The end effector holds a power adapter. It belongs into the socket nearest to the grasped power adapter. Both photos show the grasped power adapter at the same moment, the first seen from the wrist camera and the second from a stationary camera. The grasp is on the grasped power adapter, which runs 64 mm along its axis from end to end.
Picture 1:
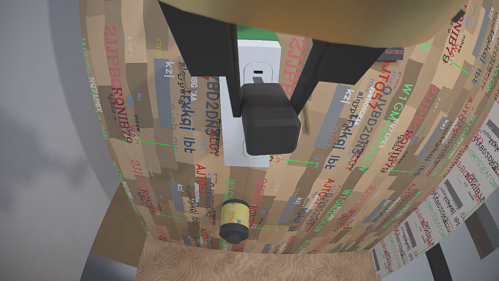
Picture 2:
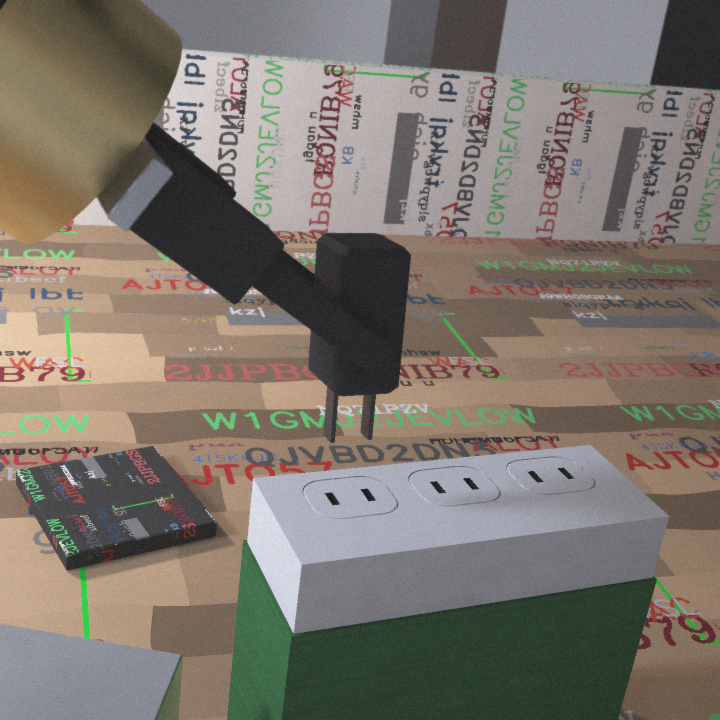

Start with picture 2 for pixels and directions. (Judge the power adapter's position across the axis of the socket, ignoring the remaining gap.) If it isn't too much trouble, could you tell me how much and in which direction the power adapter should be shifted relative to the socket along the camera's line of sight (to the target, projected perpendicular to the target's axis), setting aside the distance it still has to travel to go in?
3.3 mm away from the camera

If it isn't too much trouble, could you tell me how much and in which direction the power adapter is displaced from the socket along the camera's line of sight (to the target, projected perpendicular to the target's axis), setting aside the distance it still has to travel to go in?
3.3 mm toward the camera

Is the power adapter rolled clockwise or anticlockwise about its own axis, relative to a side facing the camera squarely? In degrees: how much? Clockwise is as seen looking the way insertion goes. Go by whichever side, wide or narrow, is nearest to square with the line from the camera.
anticlockwise, 23.6°

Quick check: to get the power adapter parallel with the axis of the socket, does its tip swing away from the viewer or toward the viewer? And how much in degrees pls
away, 7.1°

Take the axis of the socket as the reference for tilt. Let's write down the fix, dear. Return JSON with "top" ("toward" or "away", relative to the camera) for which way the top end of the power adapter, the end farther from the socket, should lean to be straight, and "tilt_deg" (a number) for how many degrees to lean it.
{"top": "toward", "tilt_deg": 7.1}

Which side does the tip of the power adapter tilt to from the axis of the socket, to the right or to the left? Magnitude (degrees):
right, 2.6°

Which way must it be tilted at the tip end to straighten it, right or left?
left

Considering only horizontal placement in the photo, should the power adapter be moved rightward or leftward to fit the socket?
It should be moved rightward.

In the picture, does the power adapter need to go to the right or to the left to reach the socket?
It needs to go to the right.
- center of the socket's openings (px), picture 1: (257, 79)
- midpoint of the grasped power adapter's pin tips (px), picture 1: (256, 85)
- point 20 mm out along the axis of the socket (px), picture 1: (258, 89)
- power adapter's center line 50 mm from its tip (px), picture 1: (269, 124)
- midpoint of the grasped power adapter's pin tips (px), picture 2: (347, 438)
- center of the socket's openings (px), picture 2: (350, 496)
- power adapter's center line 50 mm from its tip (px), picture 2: (360, 285)
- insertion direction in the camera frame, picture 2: [-0.12, 0.90, 0.41]
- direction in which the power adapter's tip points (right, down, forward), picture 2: [-0.08, 0.95, 0.30]
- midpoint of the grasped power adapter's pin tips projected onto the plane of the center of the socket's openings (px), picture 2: (339, 500)
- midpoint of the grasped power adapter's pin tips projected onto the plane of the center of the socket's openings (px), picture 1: (256, 74)
